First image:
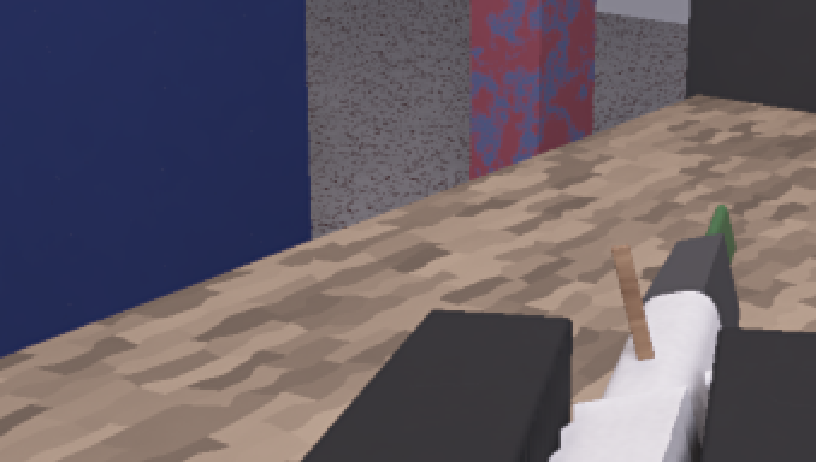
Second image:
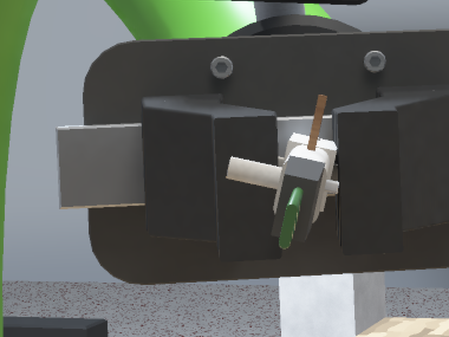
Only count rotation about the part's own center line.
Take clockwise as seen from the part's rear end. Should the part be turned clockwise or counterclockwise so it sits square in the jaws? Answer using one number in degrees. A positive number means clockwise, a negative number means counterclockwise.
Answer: 15

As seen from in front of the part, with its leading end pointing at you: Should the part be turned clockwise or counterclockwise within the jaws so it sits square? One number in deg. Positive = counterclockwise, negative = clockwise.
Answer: 15

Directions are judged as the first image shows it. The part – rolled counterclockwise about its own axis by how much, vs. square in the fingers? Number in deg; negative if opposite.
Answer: 15

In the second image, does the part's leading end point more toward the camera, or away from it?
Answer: Toward

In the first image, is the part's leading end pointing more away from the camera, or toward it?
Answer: Away
